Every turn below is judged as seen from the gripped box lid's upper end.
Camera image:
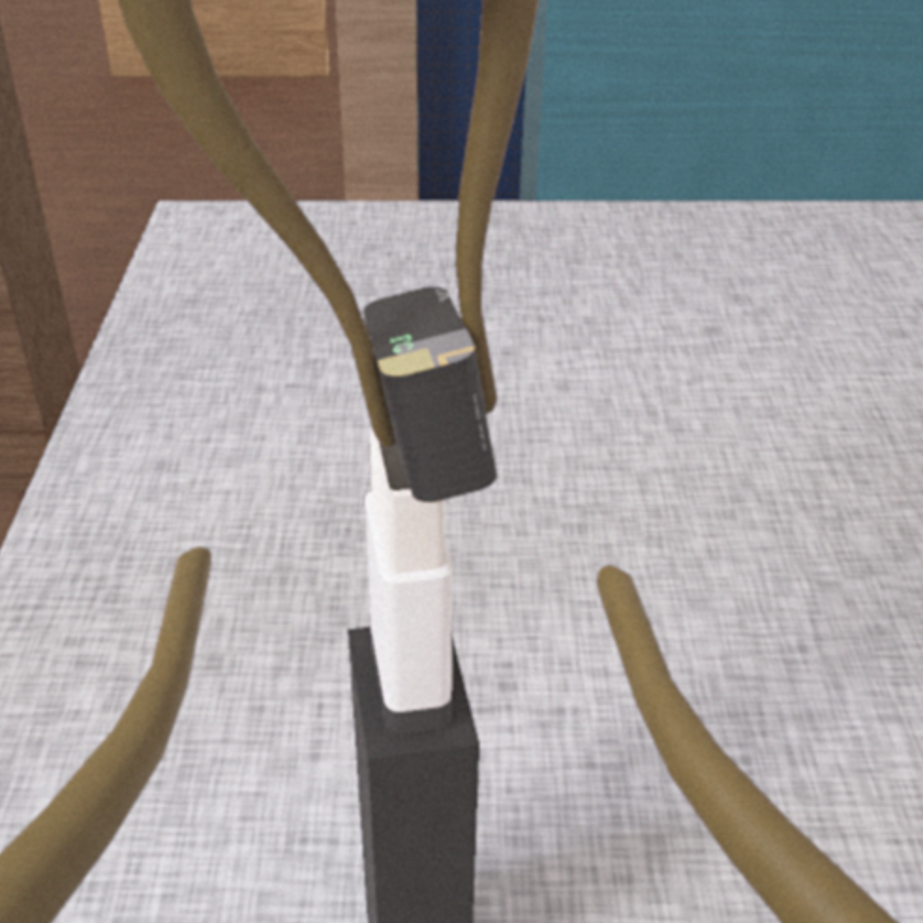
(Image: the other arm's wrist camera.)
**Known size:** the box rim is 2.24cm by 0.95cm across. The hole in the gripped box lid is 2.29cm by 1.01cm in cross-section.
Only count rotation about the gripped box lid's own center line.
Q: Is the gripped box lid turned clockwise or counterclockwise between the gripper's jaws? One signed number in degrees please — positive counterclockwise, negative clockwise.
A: -7

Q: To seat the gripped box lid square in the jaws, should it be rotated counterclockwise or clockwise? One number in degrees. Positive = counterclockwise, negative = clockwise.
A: 7
